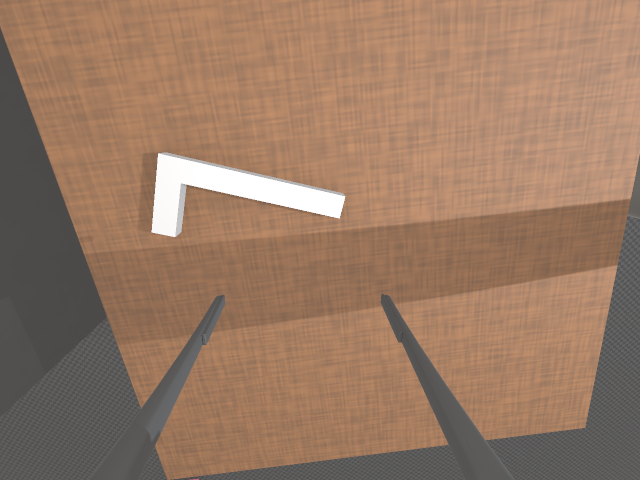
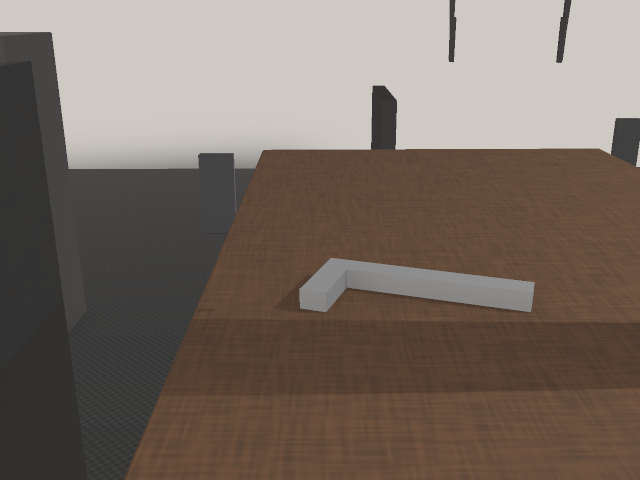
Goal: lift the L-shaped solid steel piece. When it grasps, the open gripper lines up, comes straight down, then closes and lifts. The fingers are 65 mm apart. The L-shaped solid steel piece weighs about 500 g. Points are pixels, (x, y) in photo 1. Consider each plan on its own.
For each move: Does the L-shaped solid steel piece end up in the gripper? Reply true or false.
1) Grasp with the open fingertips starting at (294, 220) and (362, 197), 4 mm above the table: false
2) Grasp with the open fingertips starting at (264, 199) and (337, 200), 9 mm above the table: false
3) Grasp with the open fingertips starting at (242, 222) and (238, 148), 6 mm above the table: true
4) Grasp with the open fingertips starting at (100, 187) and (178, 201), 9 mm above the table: false
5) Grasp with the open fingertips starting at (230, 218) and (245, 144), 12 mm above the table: true
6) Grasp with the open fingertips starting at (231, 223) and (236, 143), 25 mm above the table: false
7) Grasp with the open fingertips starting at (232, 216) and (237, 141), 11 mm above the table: true
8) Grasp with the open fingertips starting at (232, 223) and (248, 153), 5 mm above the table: true
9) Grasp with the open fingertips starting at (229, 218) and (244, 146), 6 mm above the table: true
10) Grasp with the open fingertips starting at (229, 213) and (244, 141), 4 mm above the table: true
